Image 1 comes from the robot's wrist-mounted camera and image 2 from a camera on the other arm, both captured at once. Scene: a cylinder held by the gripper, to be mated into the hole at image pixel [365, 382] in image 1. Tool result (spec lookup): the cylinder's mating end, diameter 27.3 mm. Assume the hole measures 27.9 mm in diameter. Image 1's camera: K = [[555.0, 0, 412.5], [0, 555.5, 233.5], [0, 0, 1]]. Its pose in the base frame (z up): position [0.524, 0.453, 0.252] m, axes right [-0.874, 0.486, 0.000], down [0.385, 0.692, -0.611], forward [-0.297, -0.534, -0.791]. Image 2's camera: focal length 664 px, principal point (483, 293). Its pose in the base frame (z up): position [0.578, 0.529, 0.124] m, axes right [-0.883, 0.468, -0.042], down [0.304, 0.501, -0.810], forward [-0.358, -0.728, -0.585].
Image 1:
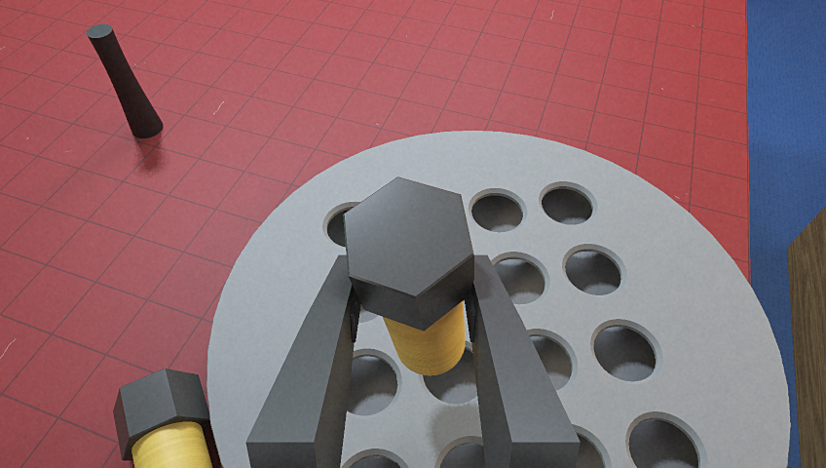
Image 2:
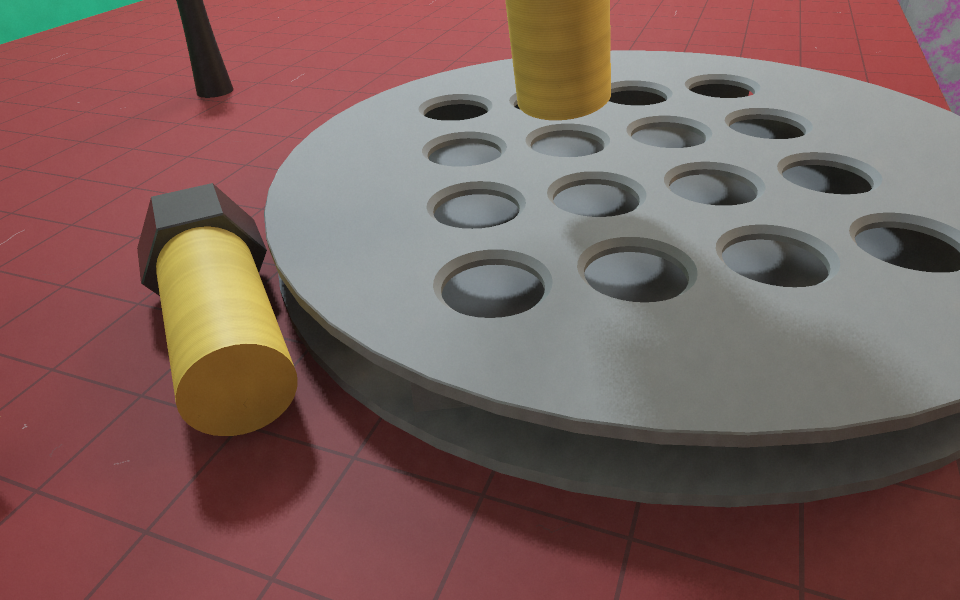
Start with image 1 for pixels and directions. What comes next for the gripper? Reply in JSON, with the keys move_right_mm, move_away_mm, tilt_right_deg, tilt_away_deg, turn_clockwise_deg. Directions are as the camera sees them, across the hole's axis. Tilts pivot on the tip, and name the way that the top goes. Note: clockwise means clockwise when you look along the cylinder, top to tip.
{"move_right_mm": -27.4, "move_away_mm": -1.2, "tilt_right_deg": 6, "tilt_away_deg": 7, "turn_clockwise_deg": 0}
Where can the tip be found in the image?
(430, 340)
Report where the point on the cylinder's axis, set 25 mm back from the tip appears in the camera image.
(424, 317)
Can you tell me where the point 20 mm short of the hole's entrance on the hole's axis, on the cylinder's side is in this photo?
(362, 362)
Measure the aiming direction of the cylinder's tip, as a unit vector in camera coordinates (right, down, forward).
[0.10, 0.49, 0.86]
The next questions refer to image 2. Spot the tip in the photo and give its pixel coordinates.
(563, 96)
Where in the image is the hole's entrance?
(476, 203)
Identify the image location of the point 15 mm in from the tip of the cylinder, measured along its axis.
(560, 46)
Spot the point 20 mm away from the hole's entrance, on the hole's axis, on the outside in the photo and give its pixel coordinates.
(472, 144)
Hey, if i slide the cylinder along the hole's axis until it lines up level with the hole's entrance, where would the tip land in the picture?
(560, 196)
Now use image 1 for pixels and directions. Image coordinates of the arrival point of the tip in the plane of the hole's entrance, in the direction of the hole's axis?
(428, 375)
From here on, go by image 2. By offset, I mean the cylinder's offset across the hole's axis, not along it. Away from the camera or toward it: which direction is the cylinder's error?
Away from the camera.
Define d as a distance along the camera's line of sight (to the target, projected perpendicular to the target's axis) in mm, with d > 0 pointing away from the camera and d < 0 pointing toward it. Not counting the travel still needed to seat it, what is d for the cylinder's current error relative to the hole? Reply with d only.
3.6
